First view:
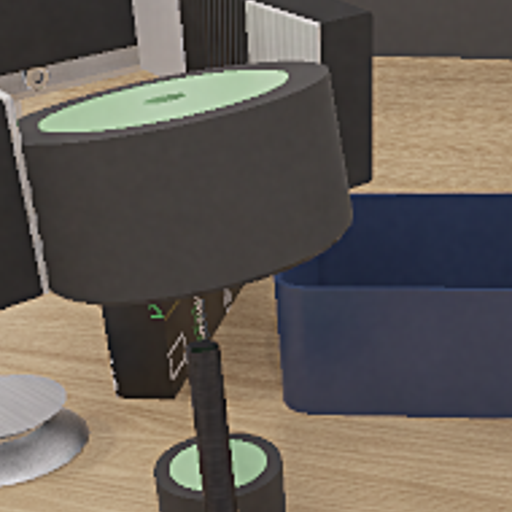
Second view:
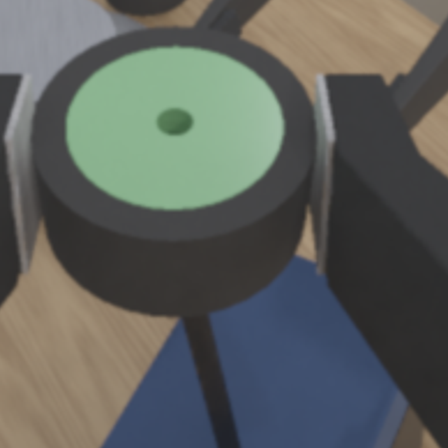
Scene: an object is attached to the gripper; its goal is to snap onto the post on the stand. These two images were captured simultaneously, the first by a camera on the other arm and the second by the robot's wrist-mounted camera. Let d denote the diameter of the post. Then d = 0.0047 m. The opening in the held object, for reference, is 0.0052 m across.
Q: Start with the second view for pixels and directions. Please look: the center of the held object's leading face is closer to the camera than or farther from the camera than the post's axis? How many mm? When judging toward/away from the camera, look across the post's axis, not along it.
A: Farther, 3 mm
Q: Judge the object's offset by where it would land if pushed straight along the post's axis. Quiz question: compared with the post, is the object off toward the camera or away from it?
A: Away from it
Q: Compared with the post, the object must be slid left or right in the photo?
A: Left
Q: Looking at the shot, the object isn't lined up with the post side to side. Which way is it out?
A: Right
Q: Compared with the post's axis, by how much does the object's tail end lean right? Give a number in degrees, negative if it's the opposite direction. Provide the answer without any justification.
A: 8
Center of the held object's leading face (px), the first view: (199, 247)
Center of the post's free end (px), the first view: (201, 343)
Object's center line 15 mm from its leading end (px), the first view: (171, 128)
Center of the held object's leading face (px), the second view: (175, 203)
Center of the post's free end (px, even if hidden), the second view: (184, 273)
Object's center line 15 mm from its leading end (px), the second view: (175, 138)
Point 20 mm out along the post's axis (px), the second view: (164, 197)
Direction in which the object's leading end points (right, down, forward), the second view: [-0.02, 0.75, 0.66]
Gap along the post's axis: 14 mm
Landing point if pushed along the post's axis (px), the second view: (188, 254)
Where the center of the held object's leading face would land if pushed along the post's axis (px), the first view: (211, 350)
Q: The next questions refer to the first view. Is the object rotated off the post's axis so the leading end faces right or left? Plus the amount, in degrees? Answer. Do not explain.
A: Right, 7°
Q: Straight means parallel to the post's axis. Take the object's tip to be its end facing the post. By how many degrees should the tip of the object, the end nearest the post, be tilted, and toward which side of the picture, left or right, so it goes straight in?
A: 7° to the left
